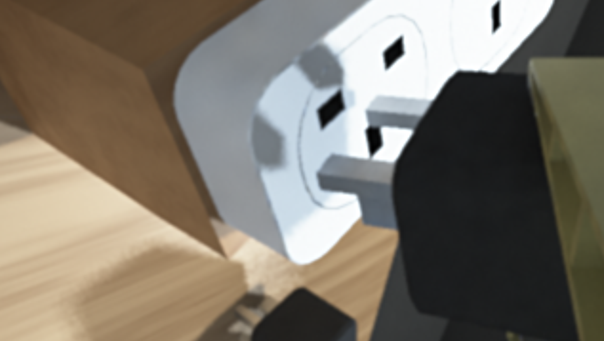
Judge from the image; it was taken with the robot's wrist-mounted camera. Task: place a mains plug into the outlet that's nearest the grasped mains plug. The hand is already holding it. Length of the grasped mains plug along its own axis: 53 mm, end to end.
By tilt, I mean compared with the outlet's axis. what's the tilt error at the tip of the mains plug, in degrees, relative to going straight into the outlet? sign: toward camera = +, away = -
+6°

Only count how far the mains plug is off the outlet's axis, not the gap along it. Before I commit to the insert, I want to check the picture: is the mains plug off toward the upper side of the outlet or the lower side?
It's off toward the lower side in the picture.

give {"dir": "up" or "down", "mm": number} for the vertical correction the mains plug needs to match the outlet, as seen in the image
{"dir": "up", "mm": 13.6}

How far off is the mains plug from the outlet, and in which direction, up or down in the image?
13.6 mm down

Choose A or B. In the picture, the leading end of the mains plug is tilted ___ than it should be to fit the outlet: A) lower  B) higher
A

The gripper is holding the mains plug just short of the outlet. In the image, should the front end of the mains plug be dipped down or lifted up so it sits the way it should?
up

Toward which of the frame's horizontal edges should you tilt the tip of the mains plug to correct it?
Toward the top edge

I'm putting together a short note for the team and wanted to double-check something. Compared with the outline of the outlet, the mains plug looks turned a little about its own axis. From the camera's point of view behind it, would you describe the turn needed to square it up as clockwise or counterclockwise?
Counterclockwise

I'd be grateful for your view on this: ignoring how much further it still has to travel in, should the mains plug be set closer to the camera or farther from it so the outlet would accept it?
farther

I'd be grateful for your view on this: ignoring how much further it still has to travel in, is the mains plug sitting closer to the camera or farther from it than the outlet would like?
closer
